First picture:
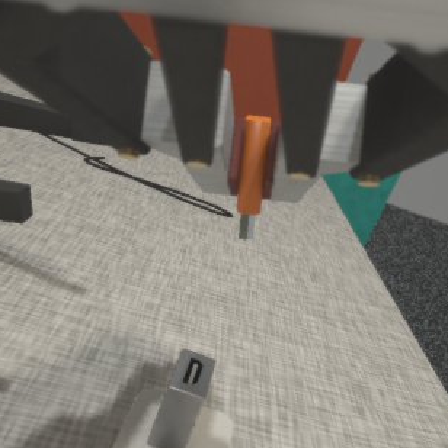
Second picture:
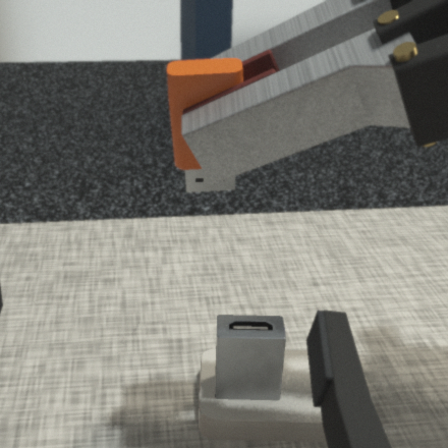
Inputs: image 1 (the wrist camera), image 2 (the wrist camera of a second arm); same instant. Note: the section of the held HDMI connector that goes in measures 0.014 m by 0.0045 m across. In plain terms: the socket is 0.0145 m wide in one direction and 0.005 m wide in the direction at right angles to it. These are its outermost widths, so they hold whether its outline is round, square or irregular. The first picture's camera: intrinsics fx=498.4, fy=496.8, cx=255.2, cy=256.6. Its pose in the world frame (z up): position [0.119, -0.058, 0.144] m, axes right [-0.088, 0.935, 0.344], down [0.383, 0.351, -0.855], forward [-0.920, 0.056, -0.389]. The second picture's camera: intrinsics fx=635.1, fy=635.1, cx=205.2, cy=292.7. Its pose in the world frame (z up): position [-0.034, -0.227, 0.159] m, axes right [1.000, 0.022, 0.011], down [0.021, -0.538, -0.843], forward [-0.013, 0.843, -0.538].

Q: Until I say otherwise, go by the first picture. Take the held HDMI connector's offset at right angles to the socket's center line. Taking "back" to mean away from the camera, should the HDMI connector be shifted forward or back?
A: forward

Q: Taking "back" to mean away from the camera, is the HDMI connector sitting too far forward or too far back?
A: too far back

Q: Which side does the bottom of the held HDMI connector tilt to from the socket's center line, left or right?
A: right

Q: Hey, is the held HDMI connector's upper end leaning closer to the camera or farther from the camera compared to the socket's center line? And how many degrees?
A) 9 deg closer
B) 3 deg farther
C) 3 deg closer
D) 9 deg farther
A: B

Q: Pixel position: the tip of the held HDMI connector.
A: [246, 233]

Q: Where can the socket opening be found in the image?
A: [193, 371]

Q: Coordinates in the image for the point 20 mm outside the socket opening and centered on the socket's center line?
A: [211, 325]

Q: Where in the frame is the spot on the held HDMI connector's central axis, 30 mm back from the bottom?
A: [256, 142]

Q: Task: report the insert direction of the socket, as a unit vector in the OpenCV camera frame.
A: [-0.34, 0.85, 0.39]

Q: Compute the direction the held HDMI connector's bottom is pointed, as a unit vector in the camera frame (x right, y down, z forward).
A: [-0.11, 0.93, 0.34]

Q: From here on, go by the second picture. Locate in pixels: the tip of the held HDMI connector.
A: [210, 186]

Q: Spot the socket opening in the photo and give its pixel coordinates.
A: [250, 325]

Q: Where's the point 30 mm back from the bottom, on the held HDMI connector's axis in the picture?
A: [205, 92]

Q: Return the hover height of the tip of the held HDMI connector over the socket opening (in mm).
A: 49.1 mm

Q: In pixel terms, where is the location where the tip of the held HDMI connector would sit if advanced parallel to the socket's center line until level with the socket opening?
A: [208, 324]

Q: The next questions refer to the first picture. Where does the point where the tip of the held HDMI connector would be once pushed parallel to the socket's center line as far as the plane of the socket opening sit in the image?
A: [201, 349]

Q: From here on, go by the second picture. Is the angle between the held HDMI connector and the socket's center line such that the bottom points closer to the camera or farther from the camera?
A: farther

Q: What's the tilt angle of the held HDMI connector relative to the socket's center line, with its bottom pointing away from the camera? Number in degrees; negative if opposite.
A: 14
